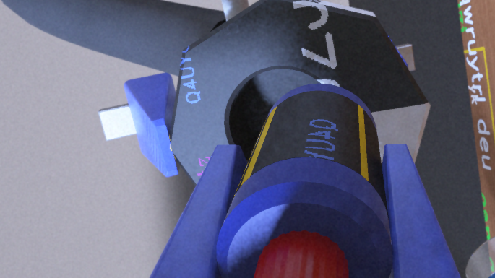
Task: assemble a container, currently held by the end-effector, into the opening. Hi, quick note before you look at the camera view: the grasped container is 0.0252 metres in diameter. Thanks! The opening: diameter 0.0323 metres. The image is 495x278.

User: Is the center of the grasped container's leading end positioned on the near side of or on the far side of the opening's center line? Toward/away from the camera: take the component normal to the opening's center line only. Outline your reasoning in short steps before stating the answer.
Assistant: Leading end at (320, 133), opening at (283, 124)
Gap along the axis ≈ 29.1 mm
Pushed straight in, it lands at (326, 101)
Its miss has a component of 34.8 px to the near side
Scale that way ≈ 3.35 px/mm
Offset = 34.8 / 3.35 = 10.4 mm
So: near side
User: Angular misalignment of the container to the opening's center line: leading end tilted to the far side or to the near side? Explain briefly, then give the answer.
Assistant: If it were straight, the container would be seen about 18° from end-on
It's seen about 25° from end-on
Its back end leans 25 - 18 = 7° to the far side, so its leading end points to the near side
So: near side
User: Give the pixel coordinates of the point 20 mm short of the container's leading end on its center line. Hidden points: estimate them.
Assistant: (315, 178)
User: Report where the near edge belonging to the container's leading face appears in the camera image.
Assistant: (335, 91)
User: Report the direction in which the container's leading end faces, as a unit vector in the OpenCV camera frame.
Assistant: [0.01, -0.32, 0.95]
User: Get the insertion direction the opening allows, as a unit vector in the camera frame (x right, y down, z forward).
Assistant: [0.01, -0.20, 0.98]
